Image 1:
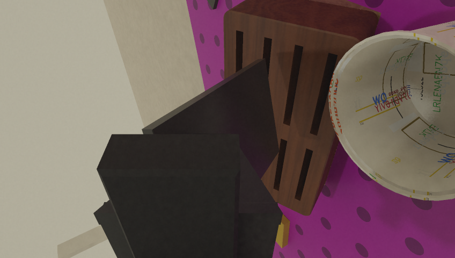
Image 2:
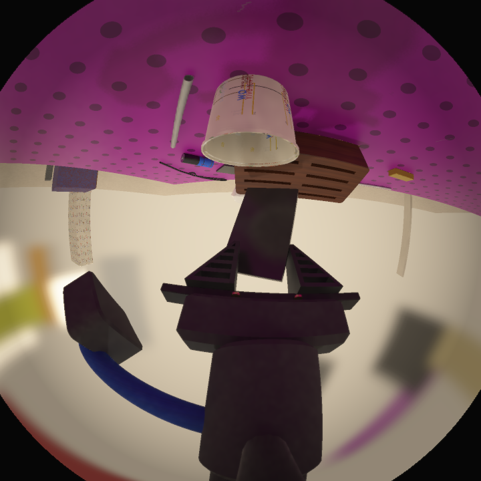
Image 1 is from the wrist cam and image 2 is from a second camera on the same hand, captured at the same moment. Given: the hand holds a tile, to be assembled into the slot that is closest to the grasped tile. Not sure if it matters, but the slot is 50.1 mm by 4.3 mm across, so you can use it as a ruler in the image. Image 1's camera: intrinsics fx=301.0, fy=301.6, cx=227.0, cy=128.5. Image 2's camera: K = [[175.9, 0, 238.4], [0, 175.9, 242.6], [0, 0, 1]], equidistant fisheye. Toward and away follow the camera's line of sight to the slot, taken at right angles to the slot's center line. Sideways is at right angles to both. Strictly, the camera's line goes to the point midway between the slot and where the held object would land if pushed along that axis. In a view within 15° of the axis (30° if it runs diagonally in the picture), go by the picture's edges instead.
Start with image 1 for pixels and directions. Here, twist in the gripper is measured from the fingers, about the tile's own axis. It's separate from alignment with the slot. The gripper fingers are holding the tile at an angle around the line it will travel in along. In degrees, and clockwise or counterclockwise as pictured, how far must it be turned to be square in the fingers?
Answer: 19 degrees, clockwise
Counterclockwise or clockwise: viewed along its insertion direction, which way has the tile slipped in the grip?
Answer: It has slipped counterclockwise in the grip.
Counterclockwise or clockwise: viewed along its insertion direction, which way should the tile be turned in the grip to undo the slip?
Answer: It should be turned clockwise in the grip.
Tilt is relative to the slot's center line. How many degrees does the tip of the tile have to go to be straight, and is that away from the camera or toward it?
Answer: 14°, toward the camera
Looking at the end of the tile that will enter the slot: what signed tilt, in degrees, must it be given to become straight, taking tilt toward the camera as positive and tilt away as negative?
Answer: 14°
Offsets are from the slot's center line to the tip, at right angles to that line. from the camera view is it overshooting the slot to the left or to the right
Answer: to the left
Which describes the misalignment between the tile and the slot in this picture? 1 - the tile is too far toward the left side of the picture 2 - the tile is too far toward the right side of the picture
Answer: 1
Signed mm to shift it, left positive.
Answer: -3.3 mm
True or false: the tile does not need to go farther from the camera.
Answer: True
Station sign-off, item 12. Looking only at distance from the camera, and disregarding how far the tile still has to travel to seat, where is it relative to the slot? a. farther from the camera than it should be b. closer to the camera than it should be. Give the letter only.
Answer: a
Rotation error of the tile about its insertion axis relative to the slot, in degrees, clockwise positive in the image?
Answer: -19
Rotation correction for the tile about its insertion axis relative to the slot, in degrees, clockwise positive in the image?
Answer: +19
